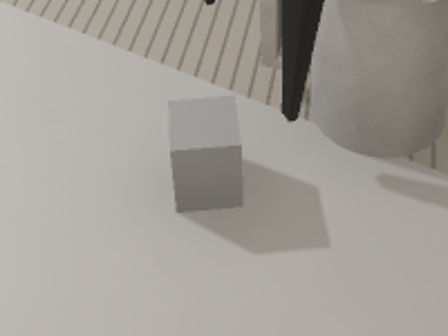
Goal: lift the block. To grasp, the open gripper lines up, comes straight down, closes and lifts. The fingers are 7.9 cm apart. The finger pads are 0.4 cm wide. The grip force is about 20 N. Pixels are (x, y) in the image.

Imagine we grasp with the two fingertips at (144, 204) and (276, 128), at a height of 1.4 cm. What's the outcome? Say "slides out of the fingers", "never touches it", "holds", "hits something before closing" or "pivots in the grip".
holds
